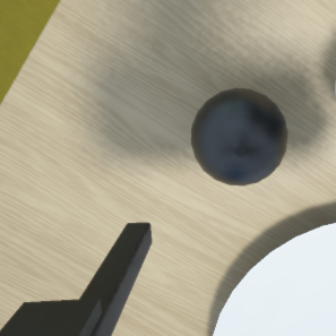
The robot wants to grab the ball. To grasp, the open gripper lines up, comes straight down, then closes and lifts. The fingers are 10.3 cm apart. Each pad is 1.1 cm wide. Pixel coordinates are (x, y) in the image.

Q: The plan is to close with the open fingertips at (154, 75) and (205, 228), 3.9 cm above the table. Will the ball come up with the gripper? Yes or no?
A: No
